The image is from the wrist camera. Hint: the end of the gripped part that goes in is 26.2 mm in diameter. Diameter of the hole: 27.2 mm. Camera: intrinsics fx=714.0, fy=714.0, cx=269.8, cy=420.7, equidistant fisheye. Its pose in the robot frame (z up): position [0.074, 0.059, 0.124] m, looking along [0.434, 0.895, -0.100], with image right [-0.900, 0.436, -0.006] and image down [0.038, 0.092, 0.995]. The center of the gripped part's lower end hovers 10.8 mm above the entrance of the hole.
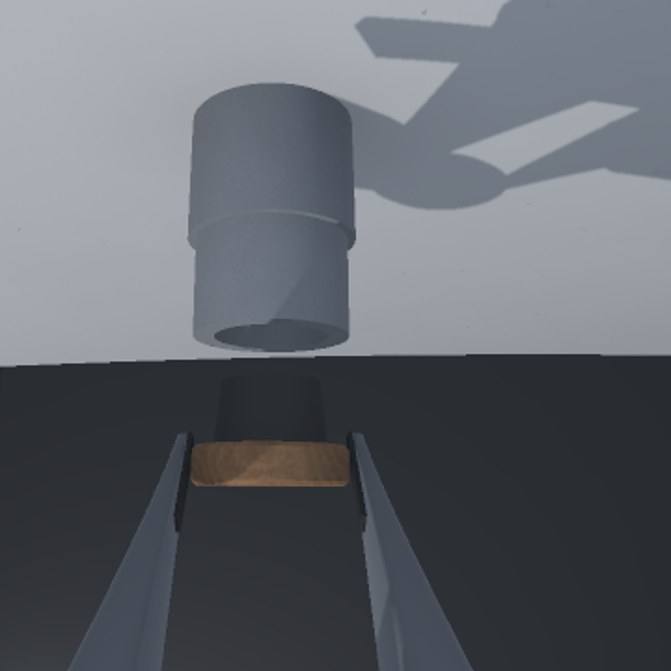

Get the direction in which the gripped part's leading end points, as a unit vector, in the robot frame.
[0.00, 0.00, -1.00]

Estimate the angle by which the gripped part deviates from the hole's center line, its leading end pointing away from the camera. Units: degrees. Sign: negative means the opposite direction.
0

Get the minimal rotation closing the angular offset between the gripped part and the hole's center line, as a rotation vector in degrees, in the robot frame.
[0, 0, 0]

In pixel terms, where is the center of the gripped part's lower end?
(270,382)

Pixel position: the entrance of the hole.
(271,337)

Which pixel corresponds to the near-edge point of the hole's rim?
(271,324)

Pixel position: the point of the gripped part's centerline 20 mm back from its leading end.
(270,467)

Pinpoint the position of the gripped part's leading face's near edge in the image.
(270,373)

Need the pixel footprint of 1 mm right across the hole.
4.2

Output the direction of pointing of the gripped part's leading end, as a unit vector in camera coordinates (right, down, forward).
[0.01, -0.99, 0.10]

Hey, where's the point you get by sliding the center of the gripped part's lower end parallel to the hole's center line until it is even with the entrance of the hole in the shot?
(271,337)

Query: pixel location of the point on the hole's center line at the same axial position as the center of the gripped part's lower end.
(270,382)

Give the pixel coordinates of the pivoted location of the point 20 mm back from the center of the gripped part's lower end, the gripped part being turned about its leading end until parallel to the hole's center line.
(270,467)
